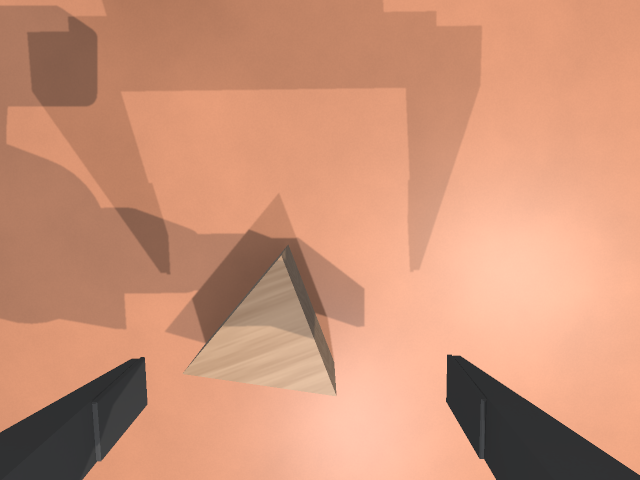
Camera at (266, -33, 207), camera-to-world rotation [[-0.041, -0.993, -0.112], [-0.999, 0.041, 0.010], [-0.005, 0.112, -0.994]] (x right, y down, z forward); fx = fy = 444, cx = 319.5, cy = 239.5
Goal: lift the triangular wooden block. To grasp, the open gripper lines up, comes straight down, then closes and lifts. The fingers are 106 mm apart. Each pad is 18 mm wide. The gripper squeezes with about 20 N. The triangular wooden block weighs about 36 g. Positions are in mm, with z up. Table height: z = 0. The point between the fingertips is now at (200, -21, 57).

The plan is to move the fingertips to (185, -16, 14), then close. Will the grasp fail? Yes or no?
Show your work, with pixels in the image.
Open fingertips: (177, 371) and (410, 369)
Their height above the table: 14 mm
Way in: clear.
The fingers overlap it by 22 mm from their tips.
Width at the pads: 62 mm
Once gripped, the pads press on it head-on.
Weight: about 36 g
Center of mass: (271, 328), 17 mm horizontally from the middle of where it's gripped
The pads can hold that.
Answer: No
